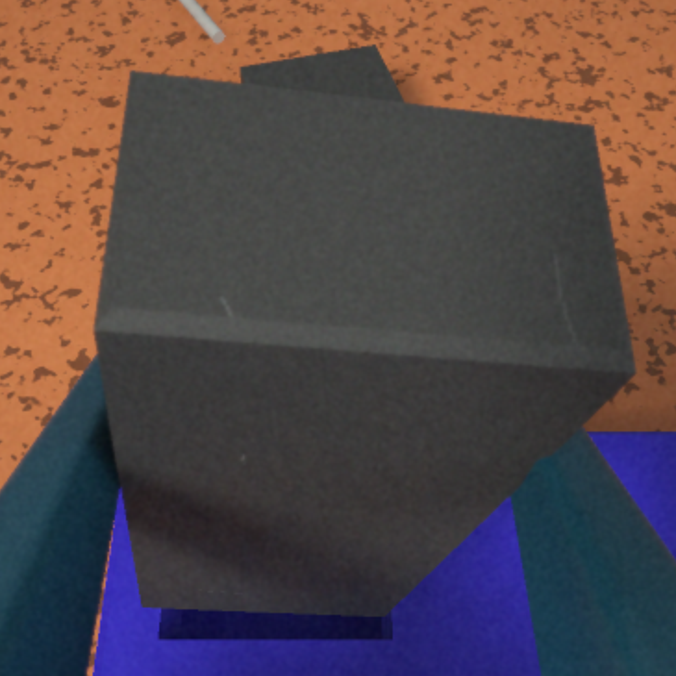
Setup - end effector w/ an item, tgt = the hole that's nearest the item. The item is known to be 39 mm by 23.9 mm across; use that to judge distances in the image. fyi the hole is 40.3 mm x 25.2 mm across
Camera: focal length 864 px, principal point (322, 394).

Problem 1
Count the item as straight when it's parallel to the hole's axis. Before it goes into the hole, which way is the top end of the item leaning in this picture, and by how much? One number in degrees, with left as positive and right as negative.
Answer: -7°
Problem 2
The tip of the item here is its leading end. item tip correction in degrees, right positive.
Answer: 7
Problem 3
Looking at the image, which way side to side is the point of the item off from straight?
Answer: Left
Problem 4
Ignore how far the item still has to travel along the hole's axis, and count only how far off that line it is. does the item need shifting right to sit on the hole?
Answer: yes
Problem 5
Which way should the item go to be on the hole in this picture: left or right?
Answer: right
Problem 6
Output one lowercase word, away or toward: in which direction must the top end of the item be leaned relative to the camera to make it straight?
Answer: away
